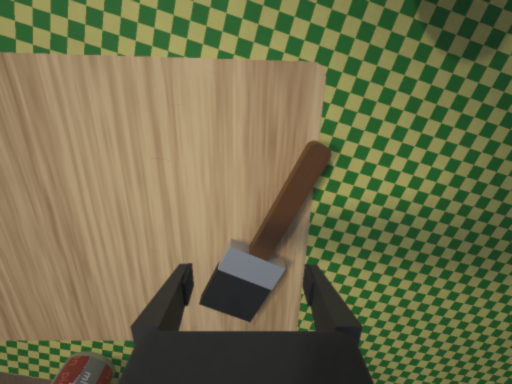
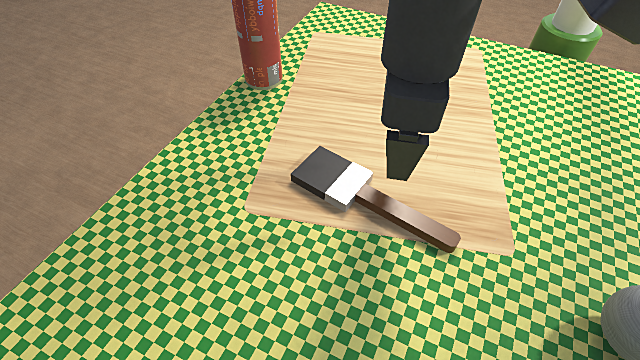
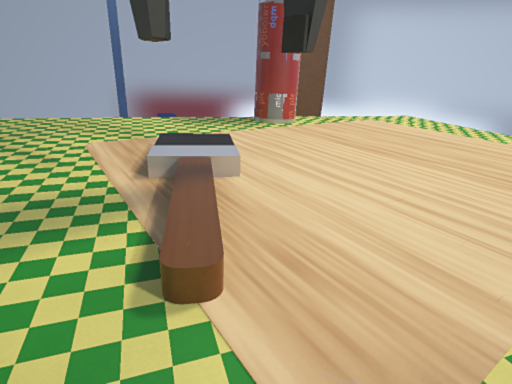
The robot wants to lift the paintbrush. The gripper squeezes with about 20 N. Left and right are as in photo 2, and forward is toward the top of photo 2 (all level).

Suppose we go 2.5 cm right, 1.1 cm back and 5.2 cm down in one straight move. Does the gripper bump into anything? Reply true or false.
false
